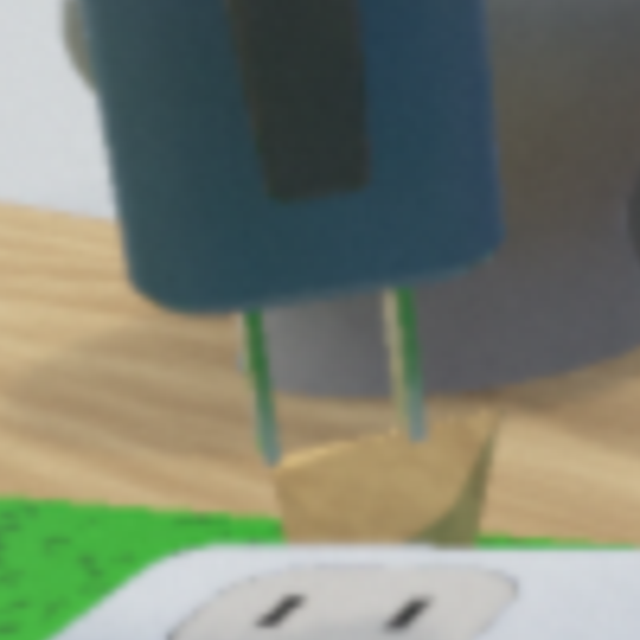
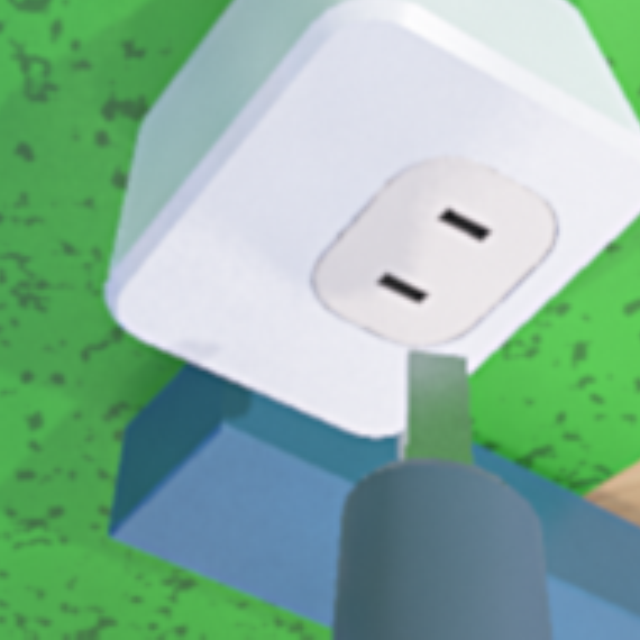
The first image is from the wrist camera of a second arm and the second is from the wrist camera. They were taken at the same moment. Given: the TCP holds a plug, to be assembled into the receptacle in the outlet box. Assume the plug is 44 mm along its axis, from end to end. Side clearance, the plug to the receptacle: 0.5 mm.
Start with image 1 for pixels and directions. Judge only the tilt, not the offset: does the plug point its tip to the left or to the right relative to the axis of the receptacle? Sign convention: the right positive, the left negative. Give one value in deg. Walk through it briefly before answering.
Tip at (341, 442)
20 mm back along its center line: (313, 221)
If it were straight, that would be at (306, 213)
The difference has a component of 5.3 px to the right
At about 12.08 px/mm, that's 5.3 / 12.08 = 0.4 mm
Its back end leans asin(0.4 / 20) = 1° that way, so its tip points to the left
=> -1

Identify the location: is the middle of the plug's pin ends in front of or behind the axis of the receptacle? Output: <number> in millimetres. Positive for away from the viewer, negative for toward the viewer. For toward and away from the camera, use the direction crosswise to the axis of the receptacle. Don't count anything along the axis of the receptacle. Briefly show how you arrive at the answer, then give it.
Image 1: tip at (341, 442), receptacle at (344, 612)
Image 2: tip at (432, 395), receptacle at (433, 257)
Let g be the gap along the axis, d the offset away from image 1's camera, and s the offset to the right in image 1
s ≈ 2.0 mm
In image 1 it looks 14.7 mm out along the axis: 0.94 g + 0.34 d = 14.7
In image 2 it looks -2.9 mm across the axis (right is positive): 0.95 d - 0.32 s = -2.9
Solving: g = 16.5 mm, d = -2.4 mm
=> -2.4

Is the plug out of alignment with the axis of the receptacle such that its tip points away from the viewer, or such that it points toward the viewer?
Away

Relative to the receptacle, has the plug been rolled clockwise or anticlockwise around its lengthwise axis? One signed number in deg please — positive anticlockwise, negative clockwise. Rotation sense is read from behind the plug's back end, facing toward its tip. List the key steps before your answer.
Across its tip, its midline runs from (260, 456) to (420, 428)
Matched to the receptacle, that would run from (266, 436) to (416, 448)
So it's rolled about 34° anticlockwise
=> 34
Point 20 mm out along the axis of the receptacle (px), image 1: (311, 399)
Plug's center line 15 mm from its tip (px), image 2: (433, 550)
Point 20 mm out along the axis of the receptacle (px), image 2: (463, 416)
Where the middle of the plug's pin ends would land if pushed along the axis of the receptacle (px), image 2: (412, 267)
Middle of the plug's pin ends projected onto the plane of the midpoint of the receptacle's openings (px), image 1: (367, 618)

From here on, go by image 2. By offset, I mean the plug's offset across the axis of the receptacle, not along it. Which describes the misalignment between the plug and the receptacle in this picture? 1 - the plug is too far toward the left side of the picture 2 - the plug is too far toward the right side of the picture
1

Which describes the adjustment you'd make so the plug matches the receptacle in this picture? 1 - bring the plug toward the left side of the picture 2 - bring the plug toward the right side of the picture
2
